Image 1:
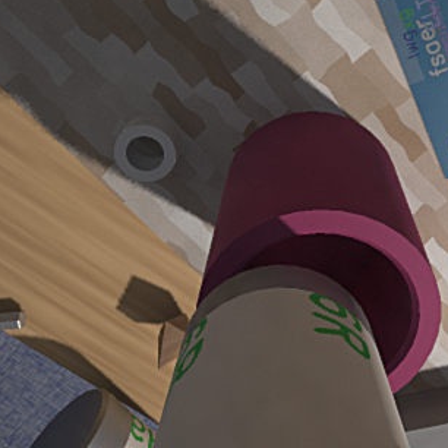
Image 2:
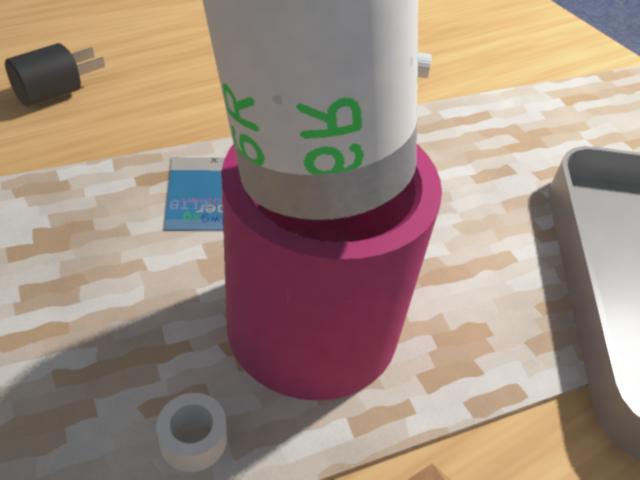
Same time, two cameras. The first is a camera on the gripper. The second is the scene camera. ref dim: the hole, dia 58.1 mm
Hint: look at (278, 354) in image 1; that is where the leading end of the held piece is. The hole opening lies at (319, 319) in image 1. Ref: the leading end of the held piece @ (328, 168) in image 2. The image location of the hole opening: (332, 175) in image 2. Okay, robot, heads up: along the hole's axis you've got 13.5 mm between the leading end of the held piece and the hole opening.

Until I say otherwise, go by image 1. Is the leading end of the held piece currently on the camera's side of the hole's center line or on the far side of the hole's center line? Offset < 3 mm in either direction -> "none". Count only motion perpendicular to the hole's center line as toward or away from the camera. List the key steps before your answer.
Image 1: leading end at (278, 354), hole at (319, 319)
Image 2: leading end at (328, 168), hole at (332, 175)
Let g be the gap along the axis, d the offset away from image 1's camera, and s the offset to the right in image 1
s ≈ -12.2 mm
In image 1 it looks 8.6 mm out along the axis: 0.61 g + 0.79 d + 0.04 s = 8.6
In image 2 it looks 2.2 mm out along the axis: 0.75 g - 0.14 d + 0.64 s = 2.2
Solving: g = 13.5 mm, d = 1.0 mm
Answer: none

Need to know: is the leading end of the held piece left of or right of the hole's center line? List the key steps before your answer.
Leading end at (278, 354), hole at (319, 319)
Gap along the axis ≈ 13.5 mm
Pushed straight in, it lands at (279, 323)
Its miss has a component of 39.9 px left
Scale that way ≈ 3.27 px/mm
Offset = 39.9 / 3.27 = 12.2 mm
Answer: Left

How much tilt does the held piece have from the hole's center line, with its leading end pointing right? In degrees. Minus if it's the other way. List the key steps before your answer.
Leading end at (278, 354)
30 mm back along its center line: (279, 420)
If it were straight, that would be at (275, 442)
The difference has a component of 5.0 px right
At about 4.19 px/mm, that's 5.0 / 4.19 = 1.2 mm
Its tail end leans asin(1.2 / 30) = 2° that way, so its leading end points left
Answer: -2

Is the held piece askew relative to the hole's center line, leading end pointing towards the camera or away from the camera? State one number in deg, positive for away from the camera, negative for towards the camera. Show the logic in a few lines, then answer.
If it were straight, the held piece would be seen about 41° from end-on
It's seen about 29° from end-on
Its tail end leans 41 - 29 = 12° towards the camera, so its leading end points away from the camera
Answer: +12
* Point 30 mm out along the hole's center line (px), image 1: (323, 394)
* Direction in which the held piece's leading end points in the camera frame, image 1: [-0.07, -0.12, 0.99]
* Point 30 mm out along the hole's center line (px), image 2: (342, 102)
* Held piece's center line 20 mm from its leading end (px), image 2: (322, 112)
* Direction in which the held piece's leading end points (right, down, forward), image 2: [0.10, 0.75, 0.66]
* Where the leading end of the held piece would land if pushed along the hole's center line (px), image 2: (324, 199)

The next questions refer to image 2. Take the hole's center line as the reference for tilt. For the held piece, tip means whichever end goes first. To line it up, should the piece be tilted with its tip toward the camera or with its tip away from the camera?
Tilt it 5° with its tip away from the camera.
